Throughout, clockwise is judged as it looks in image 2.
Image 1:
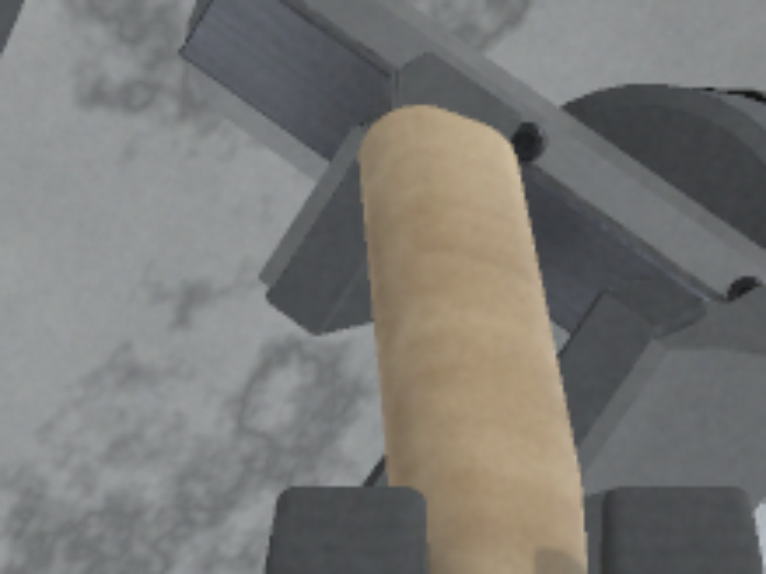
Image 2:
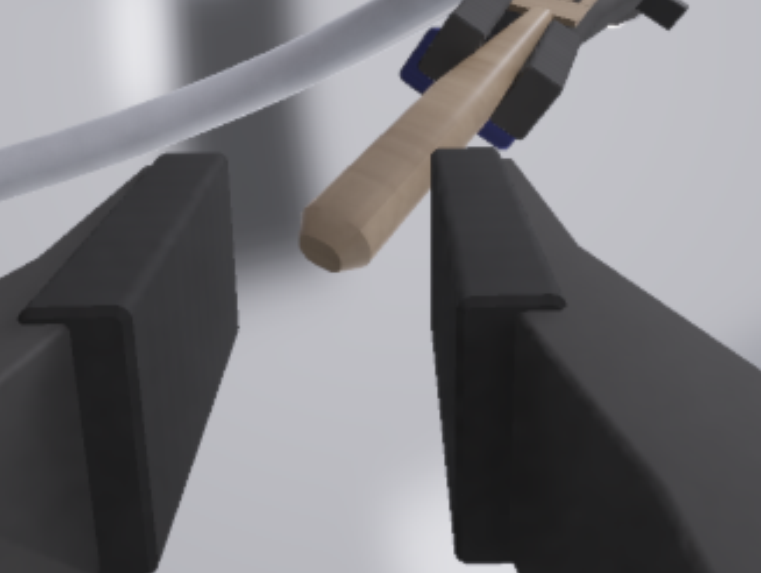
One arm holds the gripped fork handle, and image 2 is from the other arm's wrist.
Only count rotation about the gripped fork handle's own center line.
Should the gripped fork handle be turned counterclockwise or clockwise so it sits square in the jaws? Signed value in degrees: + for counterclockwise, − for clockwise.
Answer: -26

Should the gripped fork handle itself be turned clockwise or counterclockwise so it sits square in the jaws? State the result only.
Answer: clockwise
